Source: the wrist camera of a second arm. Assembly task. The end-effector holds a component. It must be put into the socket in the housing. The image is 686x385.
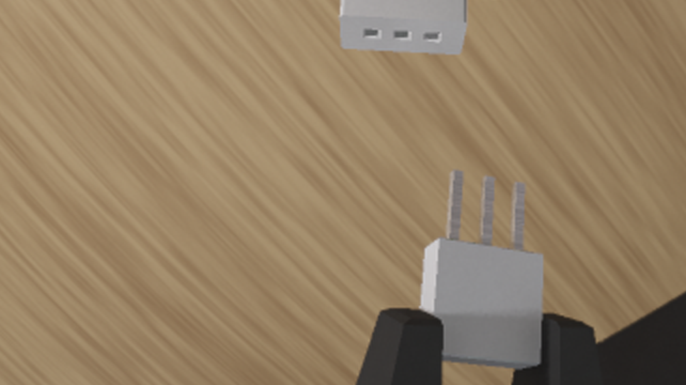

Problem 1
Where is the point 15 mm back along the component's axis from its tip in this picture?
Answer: [483, 273]
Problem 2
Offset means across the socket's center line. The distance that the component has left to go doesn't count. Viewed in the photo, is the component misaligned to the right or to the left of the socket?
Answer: Right
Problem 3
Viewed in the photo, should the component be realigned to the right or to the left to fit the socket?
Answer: Left
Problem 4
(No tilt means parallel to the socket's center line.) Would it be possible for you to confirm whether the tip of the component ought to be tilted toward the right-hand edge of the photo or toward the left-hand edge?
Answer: It ought to be tilted toward the left-hand edge.
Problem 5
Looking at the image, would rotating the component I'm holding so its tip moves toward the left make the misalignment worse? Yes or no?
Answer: No
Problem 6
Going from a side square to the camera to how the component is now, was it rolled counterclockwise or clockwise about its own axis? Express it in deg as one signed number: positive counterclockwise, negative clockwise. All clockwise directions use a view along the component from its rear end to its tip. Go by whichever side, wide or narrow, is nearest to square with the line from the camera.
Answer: -22
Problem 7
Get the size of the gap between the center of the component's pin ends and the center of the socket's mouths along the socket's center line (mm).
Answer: 25.8 mm
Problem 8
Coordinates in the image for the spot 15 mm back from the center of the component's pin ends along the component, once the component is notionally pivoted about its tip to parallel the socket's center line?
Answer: [489, 274]
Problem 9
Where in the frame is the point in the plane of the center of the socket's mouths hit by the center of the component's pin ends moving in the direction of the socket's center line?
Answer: [485, 33]
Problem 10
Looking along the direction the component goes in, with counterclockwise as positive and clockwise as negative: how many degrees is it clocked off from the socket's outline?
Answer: -15°
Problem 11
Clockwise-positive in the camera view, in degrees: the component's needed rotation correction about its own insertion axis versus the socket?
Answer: -15°
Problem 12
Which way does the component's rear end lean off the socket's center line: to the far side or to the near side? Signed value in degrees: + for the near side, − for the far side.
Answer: 1
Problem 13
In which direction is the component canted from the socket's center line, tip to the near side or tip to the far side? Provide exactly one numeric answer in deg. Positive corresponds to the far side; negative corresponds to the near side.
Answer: 1
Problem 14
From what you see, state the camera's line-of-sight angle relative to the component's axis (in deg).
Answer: 68°
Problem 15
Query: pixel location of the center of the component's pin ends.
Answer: [488, 178]
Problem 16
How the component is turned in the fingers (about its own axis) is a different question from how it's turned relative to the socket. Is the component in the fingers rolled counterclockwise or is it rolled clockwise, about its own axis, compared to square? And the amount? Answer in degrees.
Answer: 0°
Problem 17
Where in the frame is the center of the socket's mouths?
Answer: [402, 35]
